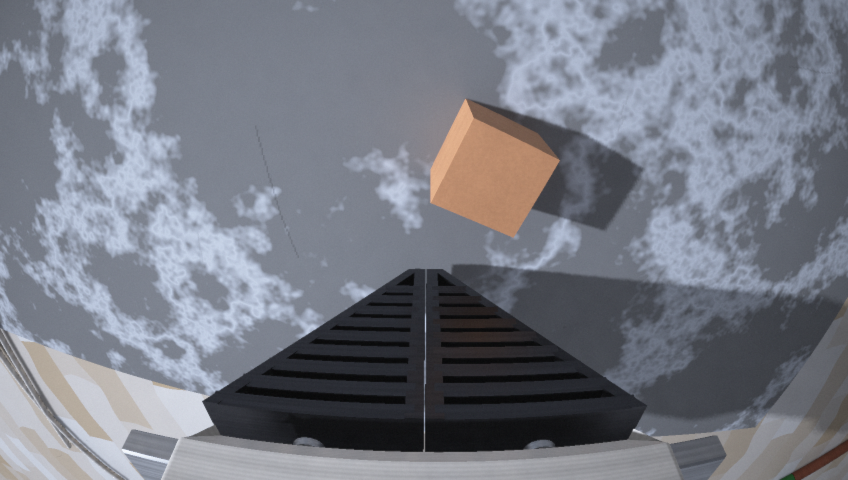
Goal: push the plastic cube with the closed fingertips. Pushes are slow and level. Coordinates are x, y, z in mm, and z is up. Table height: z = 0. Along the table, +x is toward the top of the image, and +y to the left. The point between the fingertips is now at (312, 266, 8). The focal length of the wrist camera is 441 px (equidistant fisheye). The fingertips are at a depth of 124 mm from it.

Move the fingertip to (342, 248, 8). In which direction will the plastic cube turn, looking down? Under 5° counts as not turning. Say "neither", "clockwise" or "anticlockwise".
anticlockwise
